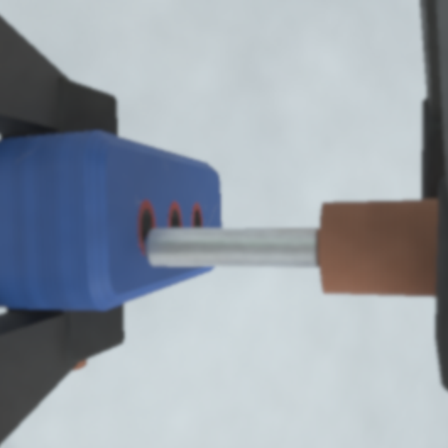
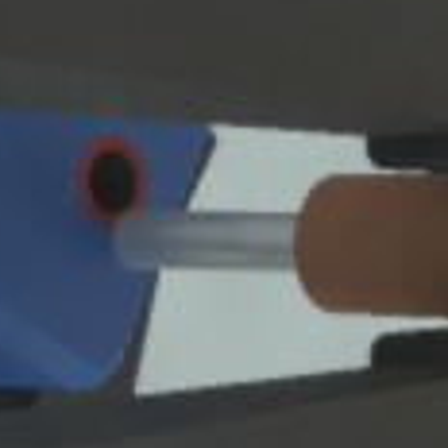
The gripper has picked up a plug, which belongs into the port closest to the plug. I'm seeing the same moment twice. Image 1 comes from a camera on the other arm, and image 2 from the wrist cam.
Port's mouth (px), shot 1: [146, 228]
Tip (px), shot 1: [149, 247]
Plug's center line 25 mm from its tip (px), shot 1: [403, 248]
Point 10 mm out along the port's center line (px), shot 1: [235, 226]
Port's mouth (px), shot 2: [113, 181]
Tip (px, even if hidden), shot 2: [127, 239]
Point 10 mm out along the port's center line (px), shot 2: [224, 175]
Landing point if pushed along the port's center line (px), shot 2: [113, 239]
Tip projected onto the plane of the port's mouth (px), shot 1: [137, 247]
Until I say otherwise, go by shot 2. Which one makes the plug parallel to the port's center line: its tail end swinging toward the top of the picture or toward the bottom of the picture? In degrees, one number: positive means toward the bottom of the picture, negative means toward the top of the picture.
-2.2
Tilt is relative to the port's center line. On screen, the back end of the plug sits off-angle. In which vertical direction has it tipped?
Down
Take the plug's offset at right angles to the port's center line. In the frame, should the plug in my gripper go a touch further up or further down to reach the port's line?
up
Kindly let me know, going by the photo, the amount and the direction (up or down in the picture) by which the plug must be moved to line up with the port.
Up, 4.0 mm
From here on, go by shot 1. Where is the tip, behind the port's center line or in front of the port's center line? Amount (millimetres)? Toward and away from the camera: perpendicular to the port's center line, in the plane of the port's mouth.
In front, 3.4 mm
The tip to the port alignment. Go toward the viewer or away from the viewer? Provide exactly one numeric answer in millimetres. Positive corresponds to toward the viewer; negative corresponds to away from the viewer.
-3.4
